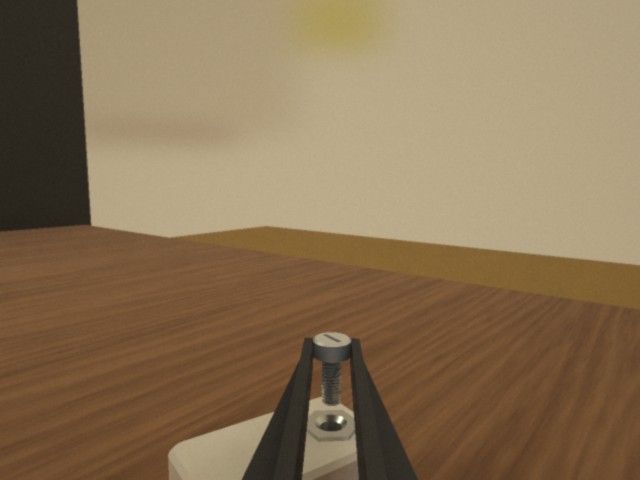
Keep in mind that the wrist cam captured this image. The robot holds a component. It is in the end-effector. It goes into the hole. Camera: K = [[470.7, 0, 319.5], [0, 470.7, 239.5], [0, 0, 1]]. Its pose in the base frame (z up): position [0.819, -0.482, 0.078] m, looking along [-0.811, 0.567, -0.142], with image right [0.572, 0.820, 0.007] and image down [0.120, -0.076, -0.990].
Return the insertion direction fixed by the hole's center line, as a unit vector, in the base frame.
[0.00, 0.00, -1.00]
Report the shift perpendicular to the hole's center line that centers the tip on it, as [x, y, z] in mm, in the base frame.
[0.0, 0.0, 0.0]
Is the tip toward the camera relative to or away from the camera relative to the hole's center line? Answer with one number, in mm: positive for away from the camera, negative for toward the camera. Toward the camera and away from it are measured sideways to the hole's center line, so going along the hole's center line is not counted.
0.0
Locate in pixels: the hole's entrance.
[330, 422]
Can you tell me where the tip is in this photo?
[331, 401]
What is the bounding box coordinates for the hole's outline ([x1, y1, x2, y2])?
[319, 416, 342, 428]
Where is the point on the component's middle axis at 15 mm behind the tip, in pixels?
[331, 366]
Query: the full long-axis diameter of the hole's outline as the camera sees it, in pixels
23 px
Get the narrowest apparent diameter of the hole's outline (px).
12 px
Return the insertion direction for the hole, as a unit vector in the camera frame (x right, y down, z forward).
[-0.01, 0.99, 0.14]
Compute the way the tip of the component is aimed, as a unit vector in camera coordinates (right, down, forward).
[-0.01, 0.99, 0.14]
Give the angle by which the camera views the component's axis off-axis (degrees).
63 degrees
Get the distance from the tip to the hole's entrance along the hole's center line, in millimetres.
9.1 mm
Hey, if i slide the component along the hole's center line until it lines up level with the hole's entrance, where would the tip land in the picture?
[330, 422]
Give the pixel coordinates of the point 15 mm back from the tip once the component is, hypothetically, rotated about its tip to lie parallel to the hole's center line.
[331, 366]
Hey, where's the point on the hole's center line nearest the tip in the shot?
[331, 401]
